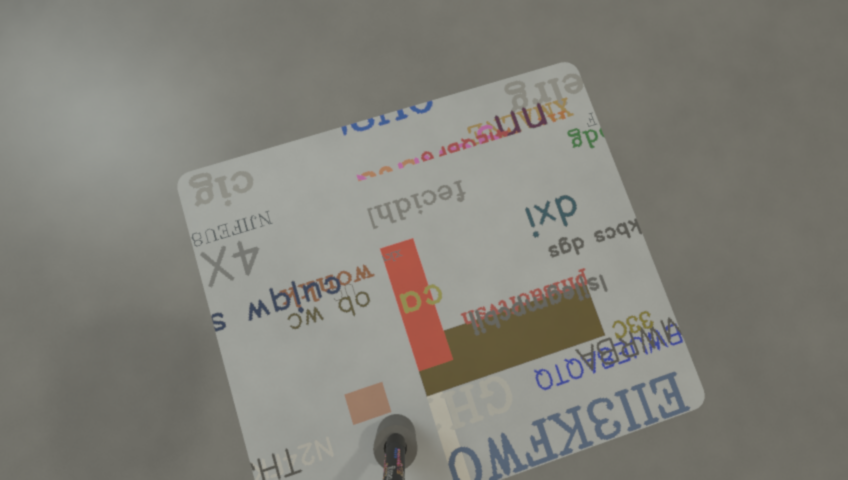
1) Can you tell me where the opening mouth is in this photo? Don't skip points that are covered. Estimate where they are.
(395, 448)
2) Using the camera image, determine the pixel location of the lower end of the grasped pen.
(395, 441)
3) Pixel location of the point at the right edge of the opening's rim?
(407, 448)
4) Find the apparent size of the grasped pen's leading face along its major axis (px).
15
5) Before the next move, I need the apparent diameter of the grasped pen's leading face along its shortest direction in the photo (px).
14
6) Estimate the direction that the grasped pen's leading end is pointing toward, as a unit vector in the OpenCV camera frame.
[-0.03, -0.02, 1.00]
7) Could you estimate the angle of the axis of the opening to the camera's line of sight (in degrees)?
11
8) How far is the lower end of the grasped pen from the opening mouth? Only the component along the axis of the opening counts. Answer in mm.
Hard to tell from nearly end-on: about 0 to 15 mm. A side view would help.
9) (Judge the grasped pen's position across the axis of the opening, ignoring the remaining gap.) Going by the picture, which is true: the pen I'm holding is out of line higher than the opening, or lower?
higher
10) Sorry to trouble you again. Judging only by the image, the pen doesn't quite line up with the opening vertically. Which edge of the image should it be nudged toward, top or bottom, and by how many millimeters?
Bottom, 3.9 mm
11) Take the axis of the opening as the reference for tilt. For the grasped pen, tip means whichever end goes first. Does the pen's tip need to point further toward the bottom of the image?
Yes
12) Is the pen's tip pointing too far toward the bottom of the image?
No
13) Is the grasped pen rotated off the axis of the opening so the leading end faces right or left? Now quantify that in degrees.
1 degree right
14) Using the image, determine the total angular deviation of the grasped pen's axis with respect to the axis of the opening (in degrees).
11
